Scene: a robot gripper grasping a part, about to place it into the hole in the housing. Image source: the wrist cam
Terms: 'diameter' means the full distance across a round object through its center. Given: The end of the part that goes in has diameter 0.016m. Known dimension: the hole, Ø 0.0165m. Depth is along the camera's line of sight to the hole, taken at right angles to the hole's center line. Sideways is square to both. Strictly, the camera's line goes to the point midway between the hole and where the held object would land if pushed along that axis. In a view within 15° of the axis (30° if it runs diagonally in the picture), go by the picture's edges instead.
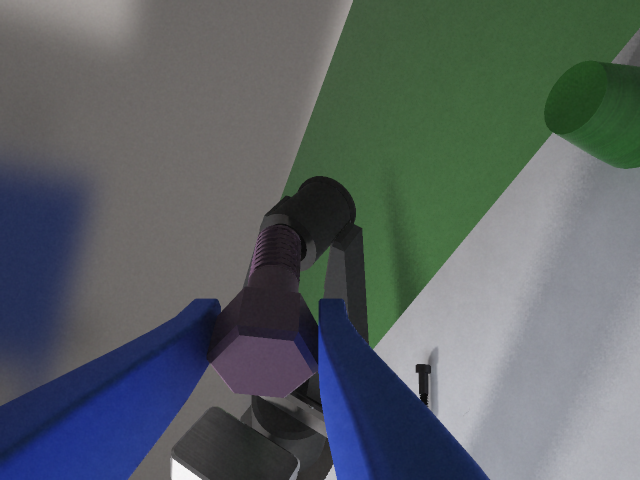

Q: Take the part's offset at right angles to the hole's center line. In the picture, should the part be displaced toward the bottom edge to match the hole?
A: Yes
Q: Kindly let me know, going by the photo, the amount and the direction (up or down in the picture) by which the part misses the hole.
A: Up, 2.2 mm
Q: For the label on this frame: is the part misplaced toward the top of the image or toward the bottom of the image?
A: Top
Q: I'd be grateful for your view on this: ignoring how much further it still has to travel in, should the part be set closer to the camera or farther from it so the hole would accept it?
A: farther
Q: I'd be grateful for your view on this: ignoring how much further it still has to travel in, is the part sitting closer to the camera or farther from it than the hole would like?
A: closer
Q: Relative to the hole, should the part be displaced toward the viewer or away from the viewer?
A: Away from the viewer
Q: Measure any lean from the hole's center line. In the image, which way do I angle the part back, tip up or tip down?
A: Tip down
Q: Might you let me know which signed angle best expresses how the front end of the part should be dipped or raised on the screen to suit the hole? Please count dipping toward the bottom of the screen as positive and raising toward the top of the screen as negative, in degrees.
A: +22°
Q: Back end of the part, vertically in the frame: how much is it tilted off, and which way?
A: 22°, down
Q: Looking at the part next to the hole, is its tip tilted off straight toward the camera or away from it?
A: Its tip is tilted off away from the camera.
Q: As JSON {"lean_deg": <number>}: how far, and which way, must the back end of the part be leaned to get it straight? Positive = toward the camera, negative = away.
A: {"lean_deg": -19}
